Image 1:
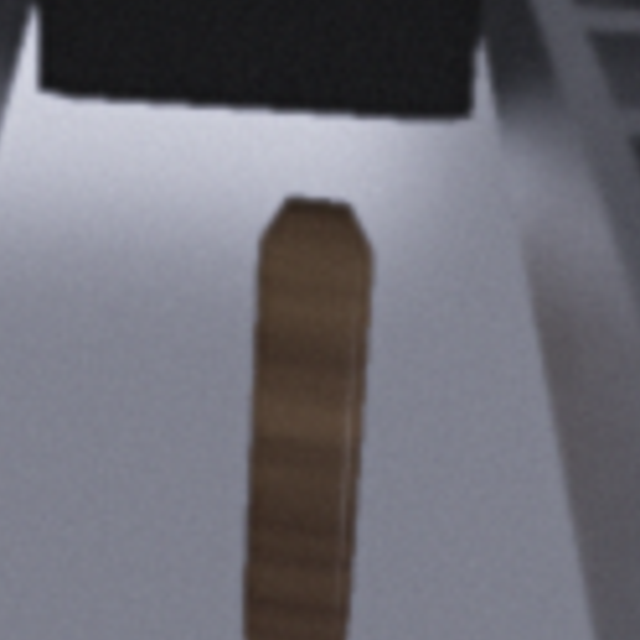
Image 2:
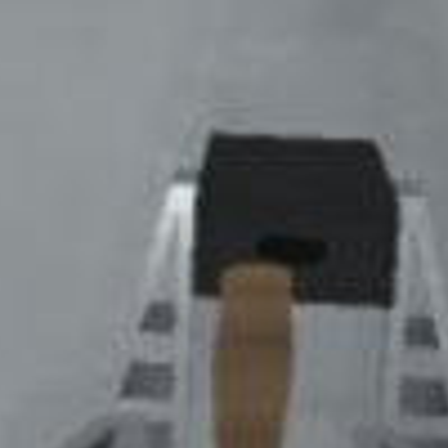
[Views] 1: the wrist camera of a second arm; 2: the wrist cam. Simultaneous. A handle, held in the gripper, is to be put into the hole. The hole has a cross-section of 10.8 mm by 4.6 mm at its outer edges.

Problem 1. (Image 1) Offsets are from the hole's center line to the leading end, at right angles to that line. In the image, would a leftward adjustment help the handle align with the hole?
Yes
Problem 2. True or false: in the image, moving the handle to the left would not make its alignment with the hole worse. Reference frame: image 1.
True
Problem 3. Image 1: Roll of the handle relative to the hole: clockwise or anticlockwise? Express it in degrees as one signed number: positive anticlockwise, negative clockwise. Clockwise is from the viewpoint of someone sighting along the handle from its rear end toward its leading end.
4
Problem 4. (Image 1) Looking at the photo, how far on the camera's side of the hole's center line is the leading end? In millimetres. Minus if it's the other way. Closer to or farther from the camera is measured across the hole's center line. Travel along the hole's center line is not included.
-0.5
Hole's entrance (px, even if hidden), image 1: [260, 56]
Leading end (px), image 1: [318, 206]
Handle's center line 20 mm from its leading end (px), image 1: [307, 405]
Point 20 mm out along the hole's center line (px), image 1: [251, 268]
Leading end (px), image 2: [256, 271]
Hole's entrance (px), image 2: [291, 250]
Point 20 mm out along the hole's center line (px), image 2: [293, 287]
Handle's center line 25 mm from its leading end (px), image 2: [254, 324]
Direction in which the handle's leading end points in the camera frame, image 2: [0.07, -0.17, 0.98]
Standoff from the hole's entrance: 13.9 mm
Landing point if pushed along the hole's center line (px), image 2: [258, 246]
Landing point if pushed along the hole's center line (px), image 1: [326, 58]
